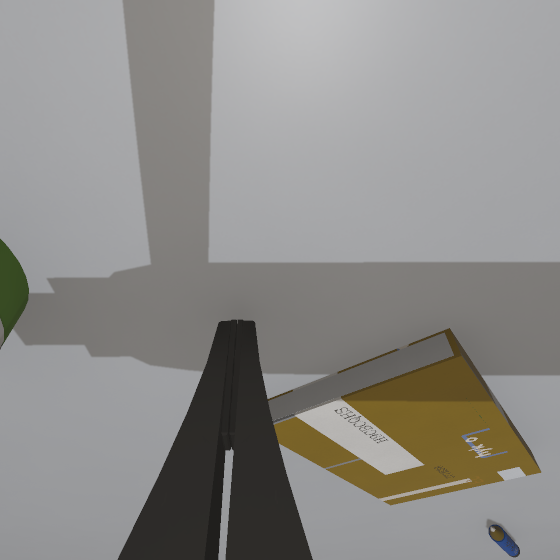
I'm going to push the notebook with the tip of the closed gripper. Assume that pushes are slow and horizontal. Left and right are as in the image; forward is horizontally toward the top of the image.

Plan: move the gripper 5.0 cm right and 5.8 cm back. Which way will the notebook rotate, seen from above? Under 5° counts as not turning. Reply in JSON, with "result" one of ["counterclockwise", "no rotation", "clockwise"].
{"result": "no rotation"}

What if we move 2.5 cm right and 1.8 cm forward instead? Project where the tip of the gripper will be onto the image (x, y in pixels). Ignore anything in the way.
(321, 287)

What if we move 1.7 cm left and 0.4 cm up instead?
(182, 339)

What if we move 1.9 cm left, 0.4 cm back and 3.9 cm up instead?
(151, 467)
